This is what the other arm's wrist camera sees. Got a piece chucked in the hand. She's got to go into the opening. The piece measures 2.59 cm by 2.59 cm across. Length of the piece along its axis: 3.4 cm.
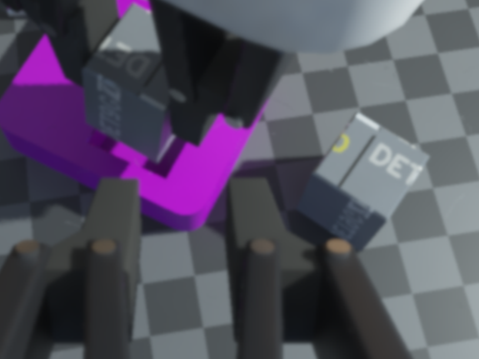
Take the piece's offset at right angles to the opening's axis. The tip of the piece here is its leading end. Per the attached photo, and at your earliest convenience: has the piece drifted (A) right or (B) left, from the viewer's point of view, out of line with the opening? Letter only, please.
B

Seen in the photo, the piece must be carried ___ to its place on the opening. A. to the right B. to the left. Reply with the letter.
A

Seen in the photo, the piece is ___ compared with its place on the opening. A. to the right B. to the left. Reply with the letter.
B

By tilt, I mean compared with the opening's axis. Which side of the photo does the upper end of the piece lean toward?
The right.

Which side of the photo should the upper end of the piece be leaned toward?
The left.

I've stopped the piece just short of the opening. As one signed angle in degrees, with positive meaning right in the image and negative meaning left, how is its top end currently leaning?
6°

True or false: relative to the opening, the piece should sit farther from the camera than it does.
True

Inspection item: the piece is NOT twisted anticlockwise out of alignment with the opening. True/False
True
